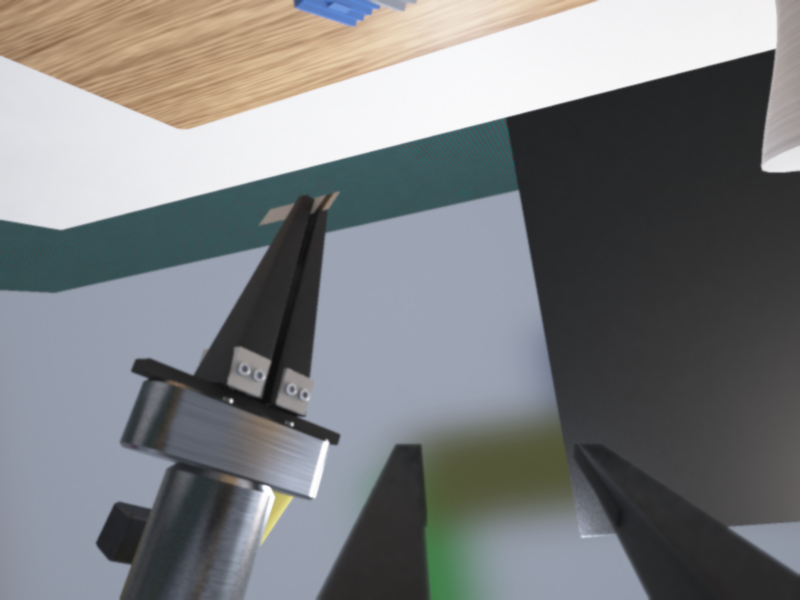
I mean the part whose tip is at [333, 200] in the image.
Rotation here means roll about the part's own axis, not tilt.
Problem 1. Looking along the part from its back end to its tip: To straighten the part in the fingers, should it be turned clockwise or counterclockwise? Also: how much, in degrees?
16 degrees clockwise

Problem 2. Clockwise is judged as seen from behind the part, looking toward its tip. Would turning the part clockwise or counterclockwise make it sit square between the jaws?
clockwise

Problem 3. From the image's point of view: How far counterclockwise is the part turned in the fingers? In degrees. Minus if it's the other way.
-16

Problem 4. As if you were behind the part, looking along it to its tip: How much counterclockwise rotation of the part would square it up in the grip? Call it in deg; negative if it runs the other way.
-16
